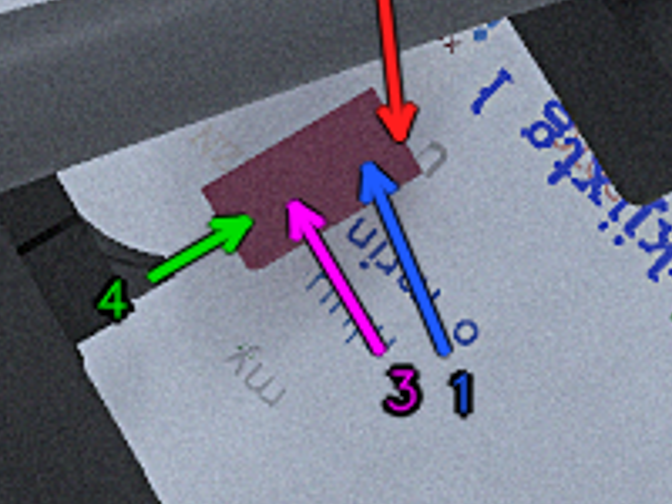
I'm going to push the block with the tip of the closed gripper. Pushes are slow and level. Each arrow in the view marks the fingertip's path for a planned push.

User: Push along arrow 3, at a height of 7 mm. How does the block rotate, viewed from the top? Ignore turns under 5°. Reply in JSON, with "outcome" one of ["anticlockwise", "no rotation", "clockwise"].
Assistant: {"outcome": "clockwise"}
